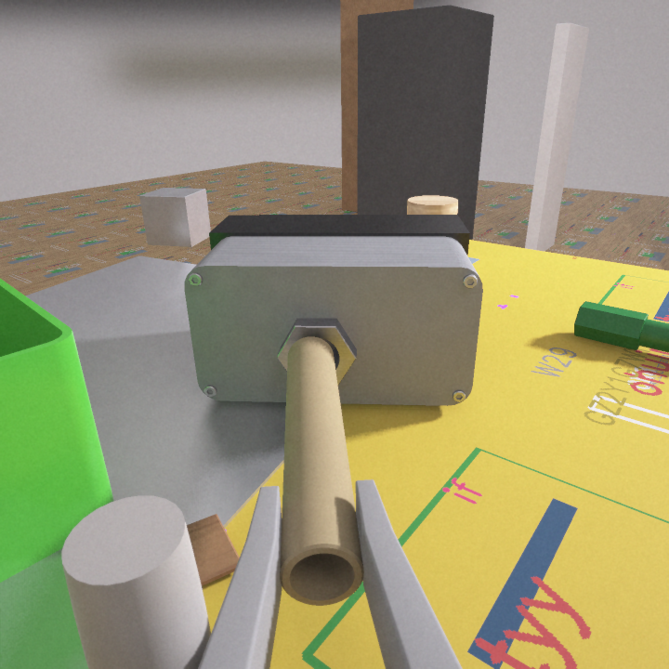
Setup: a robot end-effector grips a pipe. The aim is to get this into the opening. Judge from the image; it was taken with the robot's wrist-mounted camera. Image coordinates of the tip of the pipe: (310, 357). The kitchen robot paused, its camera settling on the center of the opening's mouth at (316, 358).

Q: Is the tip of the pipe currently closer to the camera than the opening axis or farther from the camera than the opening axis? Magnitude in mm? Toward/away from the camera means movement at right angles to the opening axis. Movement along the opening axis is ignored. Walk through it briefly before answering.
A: Tip at (310, 357), opening at (316, 358)
Gap along the axis ≈ 5.5 mm
Pushed straight in, it lands at (312, 351)
Its miss has a component of 5.9 px closer to the camera
Scale that way ≈ 2.19 px/mm
Offset = 5.9 / 2.19 = 2.7 mm
Final answer: 2.7 mm closer
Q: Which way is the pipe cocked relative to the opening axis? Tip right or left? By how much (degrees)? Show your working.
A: Tip at (310, 357)
50 mm back along its center line: (314, 430)
If it were straight, that would be at (293, 432)
The difference has a component of 19.8 px right
At about 3.25 px/mm, that's 19.8 / 3.25 = 6.1 mm
Its tail end leans asin(6.1 / 50) = 7° that way, so its tip points left
Final answer: 7° left
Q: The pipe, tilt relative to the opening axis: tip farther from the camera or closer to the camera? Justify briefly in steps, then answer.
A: Tip at (310, 357)
50 mm back along its center line: (314, 430)
If it were straight, that would be at (293, 432)
The difference has a component of 5.5 px closer to the camera
At about 2.68 px/mm, that's 5.5 / 2.68 = 2.1 mm
Its tail end leans asin(2.1 / 50) = 2° that way, so its tip points farther from the camera
Final answer: farther
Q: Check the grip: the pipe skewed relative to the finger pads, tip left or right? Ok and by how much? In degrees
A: 0°
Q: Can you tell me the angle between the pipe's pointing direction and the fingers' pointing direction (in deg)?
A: 0
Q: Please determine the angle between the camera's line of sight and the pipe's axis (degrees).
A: 27
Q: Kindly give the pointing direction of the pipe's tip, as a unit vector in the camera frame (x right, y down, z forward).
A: [-0.06, -0.41, 0.91]
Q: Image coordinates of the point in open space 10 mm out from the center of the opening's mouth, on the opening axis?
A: (313, 370)
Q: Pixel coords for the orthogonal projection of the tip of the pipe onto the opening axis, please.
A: (314, 364)
